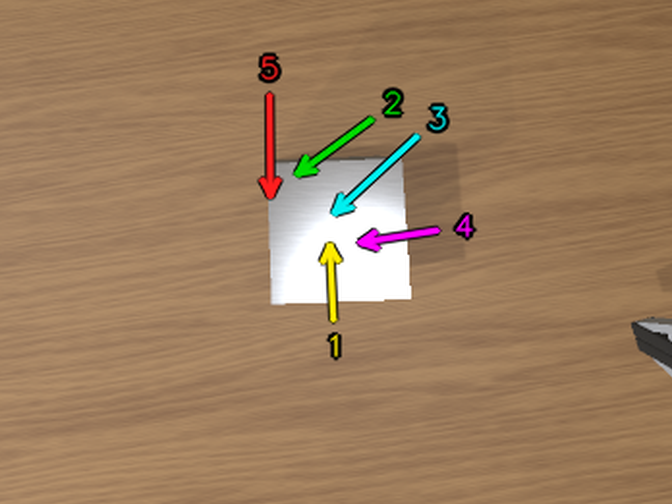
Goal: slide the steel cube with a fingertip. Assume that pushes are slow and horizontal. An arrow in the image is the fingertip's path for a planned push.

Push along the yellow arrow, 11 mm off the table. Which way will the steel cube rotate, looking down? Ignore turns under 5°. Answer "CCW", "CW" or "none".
none
